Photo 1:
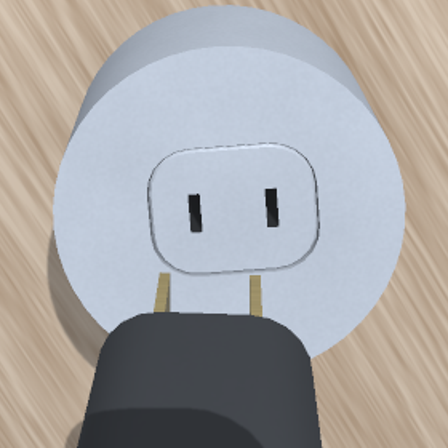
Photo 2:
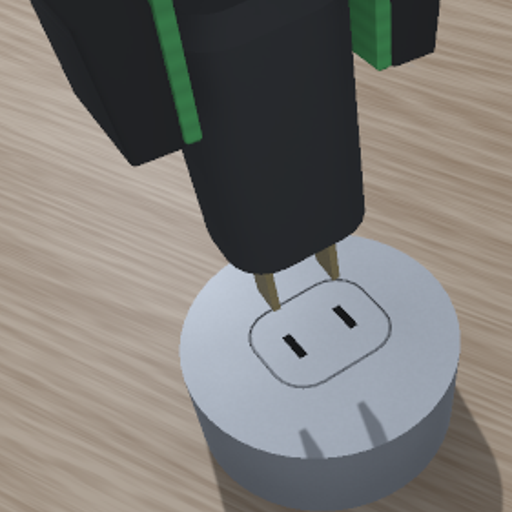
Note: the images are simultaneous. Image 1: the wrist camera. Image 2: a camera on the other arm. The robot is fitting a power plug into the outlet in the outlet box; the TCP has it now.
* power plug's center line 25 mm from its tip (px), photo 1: x=202, y=442
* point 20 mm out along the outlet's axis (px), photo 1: x=240, y=289
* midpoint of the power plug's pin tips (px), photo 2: x=299, y=284
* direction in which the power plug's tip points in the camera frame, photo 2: [0.08, 0.49, 0.87]
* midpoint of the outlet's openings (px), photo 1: x=233, y=210

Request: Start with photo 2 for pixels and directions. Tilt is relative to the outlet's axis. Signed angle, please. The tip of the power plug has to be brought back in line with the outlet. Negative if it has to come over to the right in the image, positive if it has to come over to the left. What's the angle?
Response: 2.6°
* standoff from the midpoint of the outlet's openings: 18.5 mm

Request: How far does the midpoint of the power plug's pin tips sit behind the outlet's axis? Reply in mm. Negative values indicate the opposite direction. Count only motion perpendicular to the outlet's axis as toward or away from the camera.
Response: -3.2
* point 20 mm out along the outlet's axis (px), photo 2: x=313, y=264
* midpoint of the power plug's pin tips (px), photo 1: x=210, y=292

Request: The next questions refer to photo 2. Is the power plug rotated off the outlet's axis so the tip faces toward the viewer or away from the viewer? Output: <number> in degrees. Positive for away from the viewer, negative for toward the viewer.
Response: 1.5
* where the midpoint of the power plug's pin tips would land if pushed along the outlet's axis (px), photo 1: x=208, y=219
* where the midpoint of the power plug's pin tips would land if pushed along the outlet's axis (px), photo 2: x=306, y=345
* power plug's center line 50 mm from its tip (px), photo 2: x=251, y=44
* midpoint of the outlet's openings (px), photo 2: x=320, y=331

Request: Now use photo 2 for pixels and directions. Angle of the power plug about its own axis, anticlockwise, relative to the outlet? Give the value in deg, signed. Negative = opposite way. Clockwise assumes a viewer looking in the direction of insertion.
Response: -4.2

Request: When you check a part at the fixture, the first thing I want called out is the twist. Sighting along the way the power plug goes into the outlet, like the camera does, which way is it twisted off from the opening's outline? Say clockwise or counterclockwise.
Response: clockwise

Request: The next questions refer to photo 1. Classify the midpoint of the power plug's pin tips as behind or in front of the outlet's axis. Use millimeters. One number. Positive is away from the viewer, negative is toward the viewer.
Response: 1.3

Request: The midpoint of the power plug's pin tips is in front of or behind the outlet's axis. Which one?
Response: behind

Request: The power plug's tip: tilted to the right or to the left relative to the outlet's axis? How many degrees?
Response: right, 3.0°

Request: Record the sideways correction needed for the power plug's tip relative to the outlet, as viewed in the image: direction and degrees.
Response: Left, 3.0°

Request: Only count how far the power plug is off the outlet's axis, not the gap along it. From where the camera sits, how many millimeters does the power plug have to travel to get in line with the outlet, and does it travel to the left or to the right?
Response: 4.2 mm, to the right
